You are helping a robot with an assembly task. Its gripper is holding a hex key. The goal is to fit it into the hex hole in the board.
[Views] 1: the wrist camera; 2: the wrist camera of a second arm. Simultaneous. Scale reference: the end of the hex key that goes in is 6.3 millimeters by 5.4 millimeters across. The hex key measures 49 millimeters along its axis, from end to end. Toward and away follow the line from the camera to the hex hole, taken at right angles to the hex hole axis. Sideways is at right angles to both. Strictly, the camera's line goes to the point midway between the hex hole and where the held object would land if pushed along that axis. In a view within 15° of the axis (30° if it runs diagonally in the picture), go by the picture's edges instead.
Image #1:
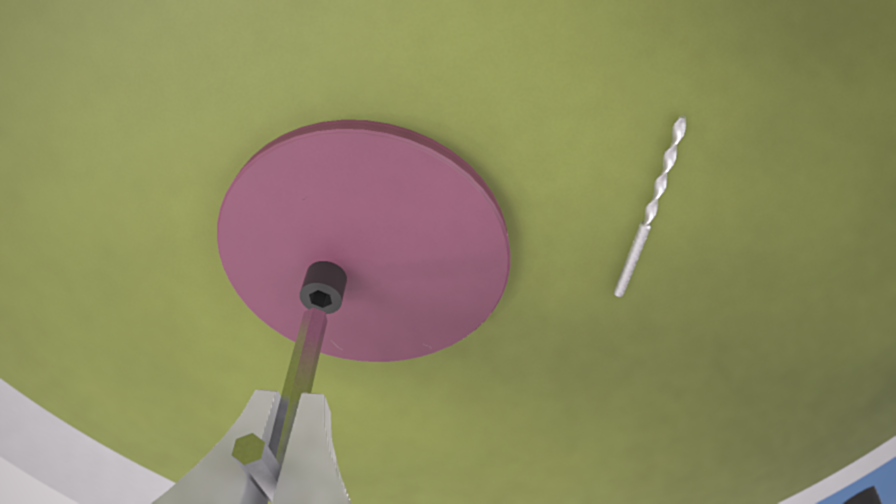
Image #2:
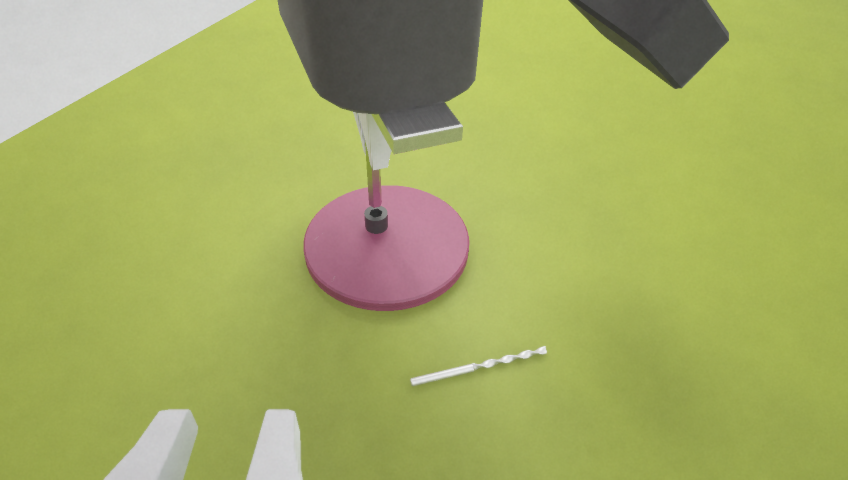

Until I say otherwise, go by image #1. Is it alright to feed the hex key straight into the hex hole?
Yes. It's lined up and straight, so guide it straight in.

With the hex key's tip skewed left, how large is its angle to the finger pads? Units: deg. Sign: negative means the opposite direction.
0
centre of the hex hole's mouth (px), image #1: x=320, y=299
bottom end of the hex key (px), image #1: x=316, y=315
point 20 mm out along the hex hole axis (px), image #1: x=304, y=360
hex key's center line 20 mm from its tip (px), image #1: x=299, y=381
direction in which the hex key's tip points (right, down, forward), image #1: [0.00, -0.63, 0.78]
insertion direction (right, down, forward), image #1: [0.00, -0.63, 0.78]
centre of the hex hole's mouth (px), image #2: x=375, y=213
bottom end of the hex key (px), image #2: x=375, y=204
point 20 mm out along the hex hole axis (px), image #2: x=374, y=180
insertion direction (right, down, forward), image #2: [-0.02, 0.70, 0.71]
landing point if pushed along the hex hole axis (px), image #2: x=375, y=213
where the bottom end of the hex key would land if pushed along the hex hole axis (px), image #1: x=320, y=299
